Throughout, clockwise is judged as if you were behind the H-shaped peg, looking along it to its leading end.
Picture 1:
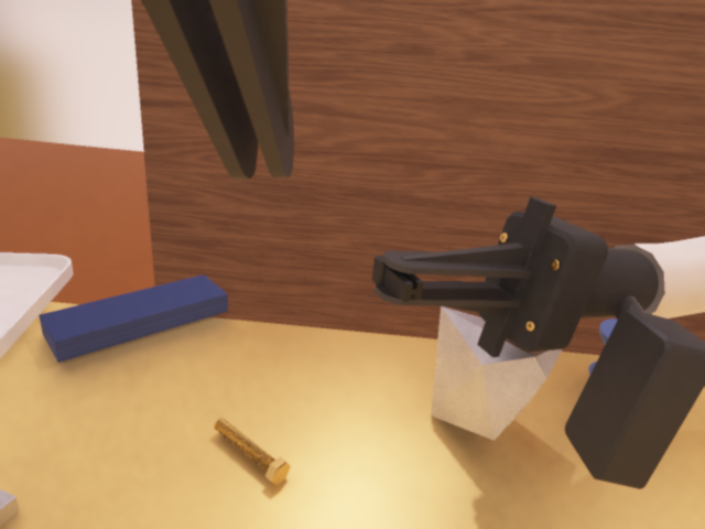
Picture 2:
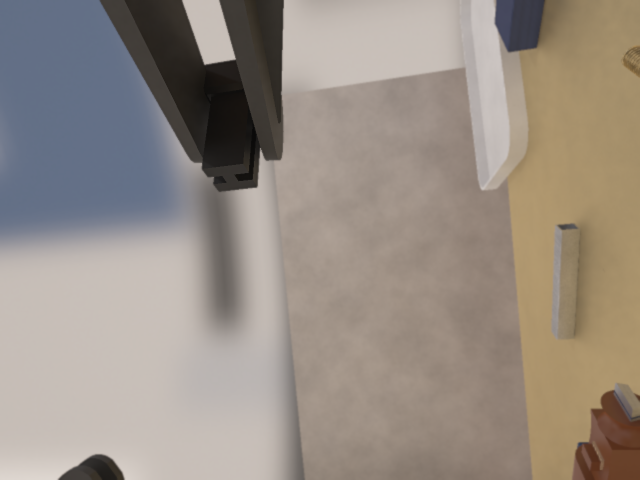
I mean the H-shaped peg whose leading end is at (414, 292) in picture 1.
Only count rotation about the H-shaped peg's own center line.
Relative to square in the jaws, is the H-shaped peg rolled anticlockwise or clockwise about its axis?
Clockwise
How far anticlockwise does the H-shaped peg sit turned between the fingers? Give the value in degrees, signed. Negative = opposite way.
-9
